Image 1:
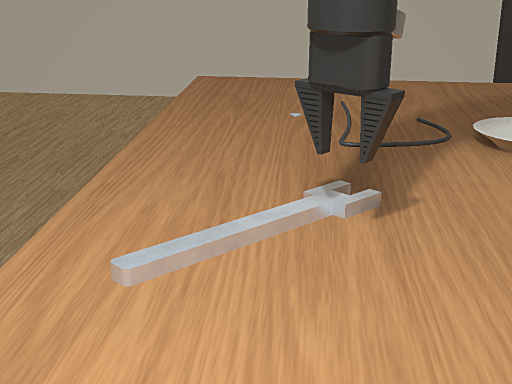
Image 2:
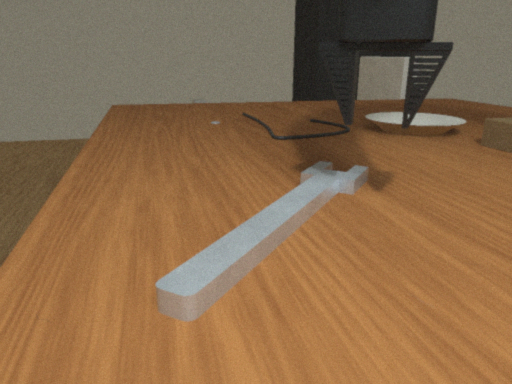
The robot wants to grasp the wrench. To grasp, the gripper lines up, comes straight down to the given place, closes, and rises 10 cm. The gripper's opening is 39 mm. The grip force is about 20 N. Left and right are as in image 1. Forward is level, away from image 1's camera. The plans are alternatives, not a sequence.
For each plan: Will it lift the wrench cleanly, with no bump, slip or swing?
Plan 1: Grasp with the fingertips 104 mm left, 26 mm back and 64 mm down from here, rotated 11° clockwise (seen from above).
No
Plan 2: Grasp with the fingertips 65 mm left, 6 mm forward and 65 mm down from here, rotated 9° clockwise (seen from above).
Yes
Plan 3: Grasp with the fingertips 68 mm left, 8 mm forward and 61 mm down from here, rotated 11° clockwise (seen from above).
Yes
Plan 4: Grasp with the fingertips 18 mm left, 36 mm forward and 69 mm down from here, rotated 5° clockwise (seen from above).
No
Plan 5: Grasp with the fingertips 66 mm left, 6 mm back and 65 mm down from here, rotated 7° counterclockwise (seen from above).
No
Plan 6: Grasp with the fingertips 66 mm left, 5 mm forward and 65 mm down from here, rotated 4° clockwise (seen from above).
Yes
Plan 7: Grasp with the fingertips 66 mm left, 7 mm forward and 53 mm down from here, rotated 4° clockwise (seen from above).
No
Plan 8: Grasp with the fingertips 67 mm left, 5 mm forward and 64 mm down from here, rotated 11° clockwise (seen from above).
Yes
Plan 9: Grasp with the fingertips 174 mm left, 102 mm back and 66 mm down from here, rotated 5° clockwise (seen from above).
No
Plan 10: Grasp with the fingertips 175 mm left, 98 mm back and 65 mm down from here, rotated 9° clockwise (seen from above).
No
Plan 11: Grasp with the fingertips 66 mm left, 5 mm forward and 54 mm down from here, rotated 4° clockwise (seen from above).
No
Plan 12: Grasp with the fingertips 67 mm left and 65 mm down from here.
Yes
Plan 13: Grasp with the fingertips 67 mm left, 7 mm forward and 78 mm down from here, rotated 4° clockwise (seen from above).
No
